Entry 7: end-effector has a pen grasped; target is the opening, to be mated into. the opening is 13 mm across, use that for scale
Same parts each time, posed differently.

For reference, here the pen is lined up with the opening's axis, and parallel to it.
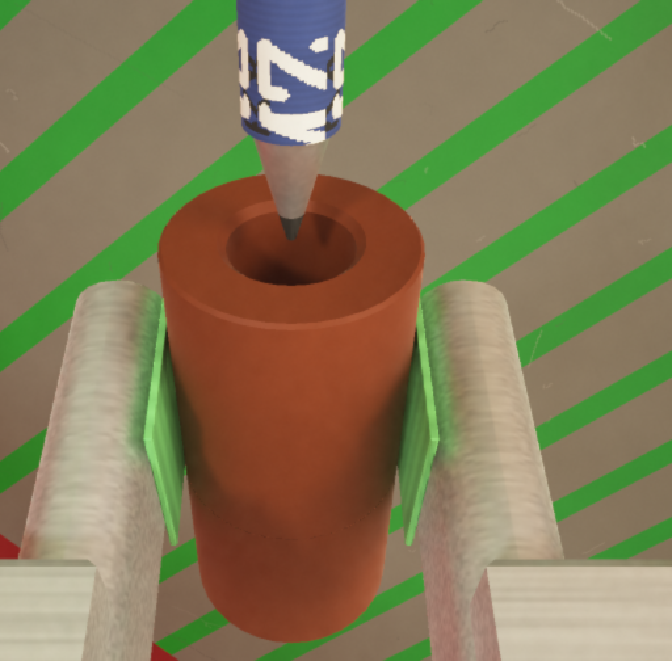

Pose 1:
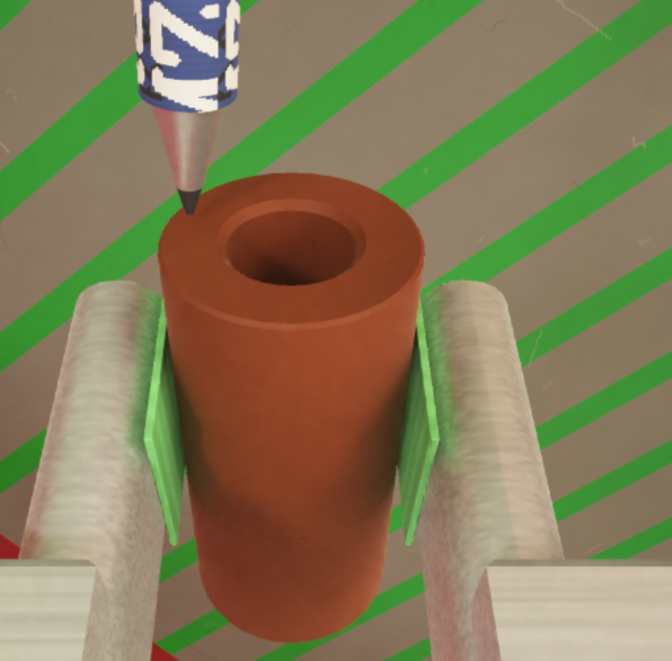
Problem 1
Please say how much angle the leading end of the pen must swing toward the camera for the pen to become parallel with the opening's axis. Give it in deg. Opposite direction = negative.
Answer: -3
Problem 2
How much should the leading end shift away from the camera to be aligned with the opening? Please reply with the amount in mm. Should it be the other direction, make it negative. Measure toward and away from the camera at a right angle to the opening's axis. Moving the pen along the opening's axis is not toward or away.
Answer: -3
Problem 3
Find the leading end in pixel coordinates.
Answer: x=189, y=212
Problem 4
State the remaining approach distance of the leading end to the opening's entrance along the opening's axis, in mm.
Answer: 1 mm

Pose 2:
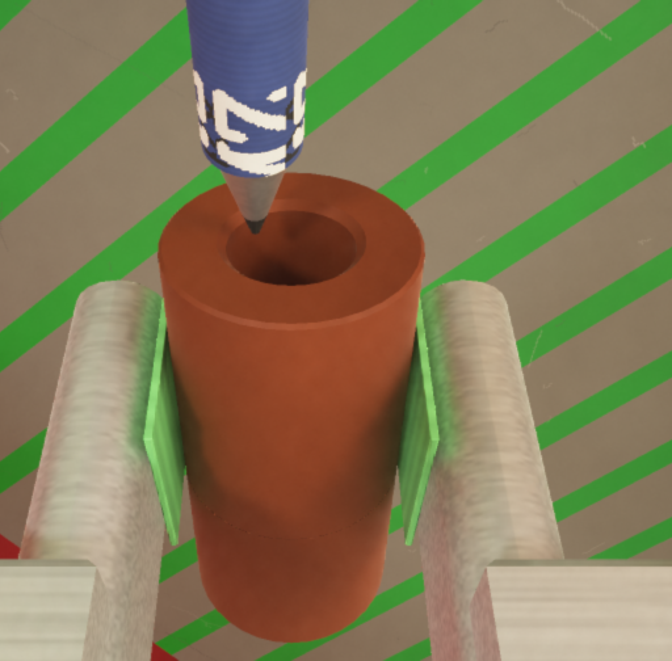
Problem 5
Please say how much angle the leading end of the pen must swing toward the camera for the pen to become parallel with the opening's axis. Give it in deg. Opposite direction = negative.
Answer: 17
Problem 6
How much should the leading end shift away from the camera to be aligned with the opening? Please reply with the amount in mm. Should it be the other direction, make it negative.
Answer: -1
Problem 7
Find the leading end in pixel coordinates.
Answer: x=255, y=230
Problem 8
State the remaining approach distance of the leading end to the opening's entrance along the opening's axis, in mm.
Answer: 0 mm
